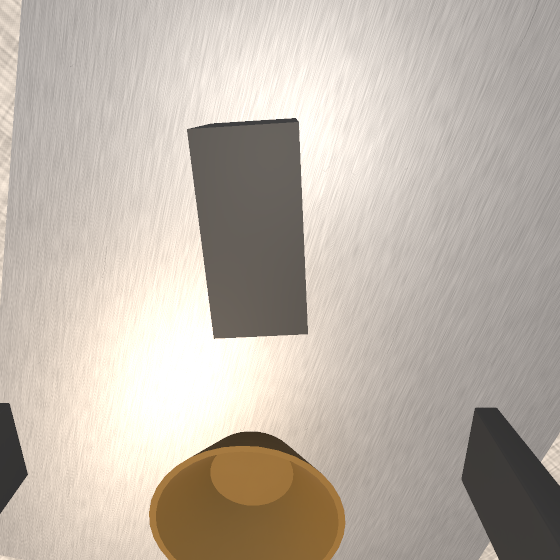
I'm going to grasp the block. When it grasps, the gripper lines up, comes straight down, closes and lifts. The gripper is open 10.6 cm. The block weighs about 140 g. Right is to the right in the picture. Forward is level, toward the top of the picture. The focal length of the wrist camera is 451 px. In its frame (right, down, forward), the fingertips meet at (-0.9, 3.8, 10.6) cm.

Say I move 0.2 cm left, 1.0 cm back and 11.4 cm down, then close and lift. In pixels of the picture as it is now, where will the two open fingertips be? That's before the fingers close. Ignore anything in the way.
(150, 293) and (371, 294)

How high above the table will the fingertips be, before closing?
1.0 cm

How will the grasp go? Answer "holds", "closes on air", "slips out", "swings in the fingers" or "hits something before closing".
holds
